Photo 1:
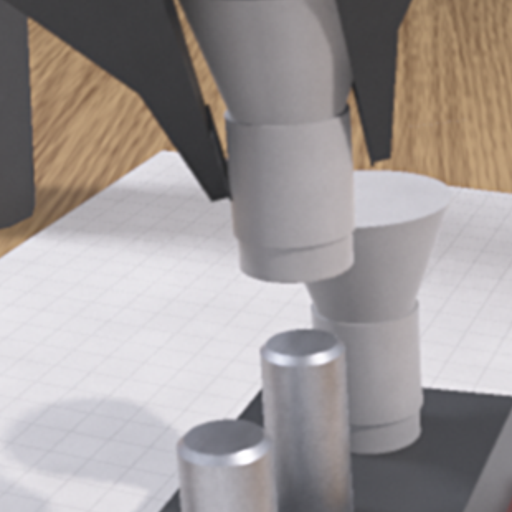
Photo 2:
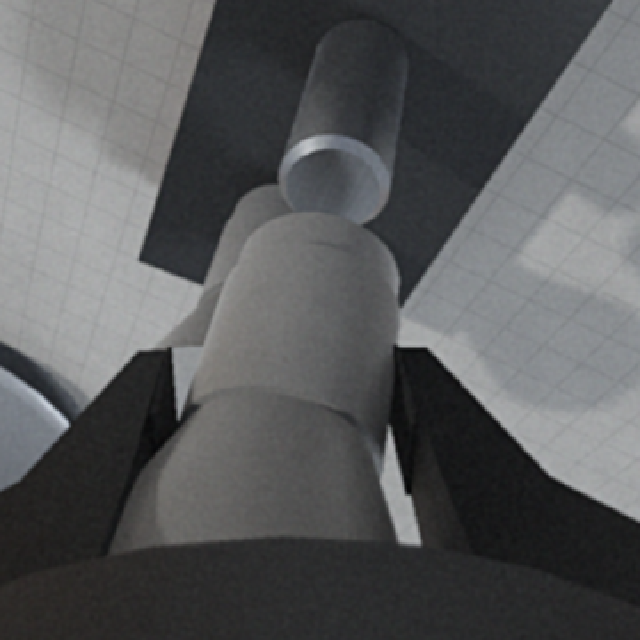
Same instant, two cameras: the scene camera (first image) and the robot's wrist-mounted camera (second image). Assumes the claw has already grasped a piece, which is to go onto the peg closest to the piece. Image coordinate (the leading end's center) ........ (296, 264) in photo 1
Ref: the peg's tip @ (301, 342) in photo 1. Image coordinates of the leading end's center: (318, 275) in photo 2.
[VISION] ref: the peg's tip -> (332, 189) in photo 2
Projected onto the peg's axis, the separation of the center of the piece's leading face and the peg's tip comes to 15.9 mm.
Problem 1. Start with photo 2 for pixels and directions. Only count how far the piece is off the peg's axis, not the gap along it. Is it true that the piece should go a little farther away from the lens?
No
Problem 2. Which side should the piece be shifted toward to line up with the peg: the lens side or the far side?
the lens side
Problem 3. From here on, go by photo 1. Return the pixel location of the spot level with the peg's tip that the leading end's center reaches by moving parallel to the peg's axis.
(300, 334)
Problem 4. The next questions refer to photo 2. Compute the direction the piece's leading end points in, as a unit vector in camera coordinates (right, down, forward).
[0.19, -0.71, 0.68]
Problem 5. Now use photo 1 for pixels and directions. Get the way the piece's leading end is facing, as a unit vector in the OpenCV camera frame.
[0.07, 0.95, 0.29]
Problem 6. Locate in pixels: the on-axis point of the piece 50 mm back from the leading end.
(282, 28)
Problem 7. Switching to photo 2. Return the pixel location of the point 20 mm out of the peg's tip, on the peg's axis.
(313, 271)
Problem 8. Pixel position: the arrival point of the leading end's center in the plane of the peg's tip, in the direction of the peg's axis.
(332, 211)
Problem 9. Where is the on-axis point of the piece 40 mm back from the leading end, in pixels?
(267, 502)
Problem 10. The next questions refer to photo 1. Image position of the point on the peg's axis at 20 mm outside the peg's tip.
(296, 252)
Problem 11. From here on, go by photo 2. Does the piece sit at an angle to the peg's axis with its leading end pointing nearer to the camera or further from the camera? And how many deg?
nearer, 0.2°
